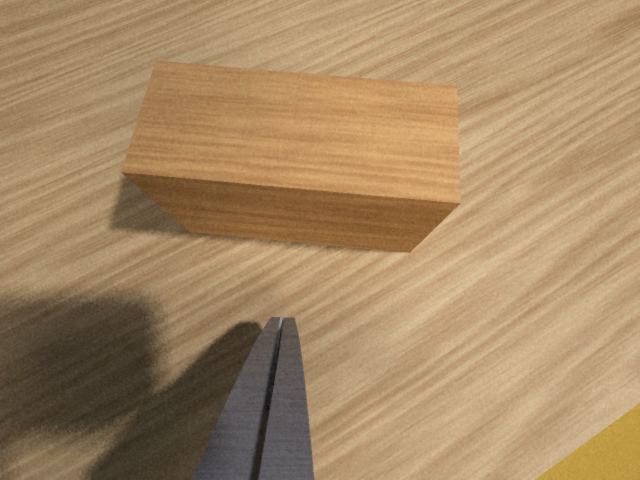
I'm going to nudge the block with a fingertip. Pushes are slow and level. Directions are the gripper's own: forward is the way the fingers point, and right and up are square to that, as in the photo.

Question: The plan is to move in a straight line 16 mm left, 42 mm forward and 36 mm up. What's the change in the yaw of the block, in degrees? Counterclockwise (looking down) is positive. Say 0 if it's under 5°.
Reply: -32

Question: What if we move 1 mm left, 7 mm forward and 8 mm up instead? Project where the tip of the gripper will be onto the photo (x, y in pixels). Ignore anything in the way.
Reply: (280, 283)

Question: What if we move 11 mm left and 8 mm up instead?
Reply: (242, 301)

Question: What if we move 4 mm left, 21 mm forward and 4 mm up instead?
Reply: (278, 267)

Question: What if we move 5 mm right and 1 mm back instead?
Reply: (300, 323)

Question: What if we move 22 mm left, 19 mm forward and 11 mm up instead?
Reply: (217, 251)
